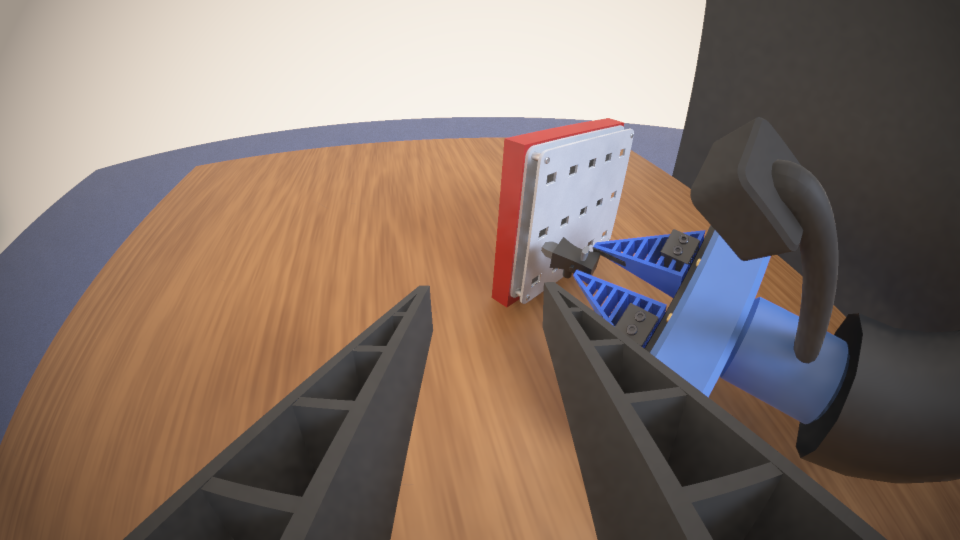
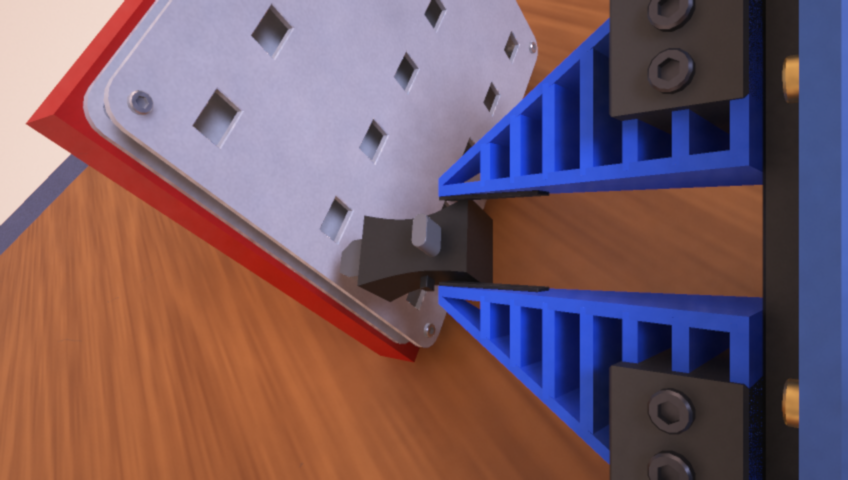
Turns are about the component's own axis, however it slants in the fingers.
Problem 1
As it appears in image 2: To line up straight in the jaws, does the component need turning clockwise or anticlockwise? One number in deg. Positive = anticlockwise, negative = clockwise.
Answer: 21
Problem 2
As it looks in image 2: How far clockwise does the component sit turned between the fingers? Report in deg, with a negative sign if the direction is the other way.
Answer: 21
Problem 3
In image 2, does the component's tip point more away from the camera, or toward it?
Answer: away
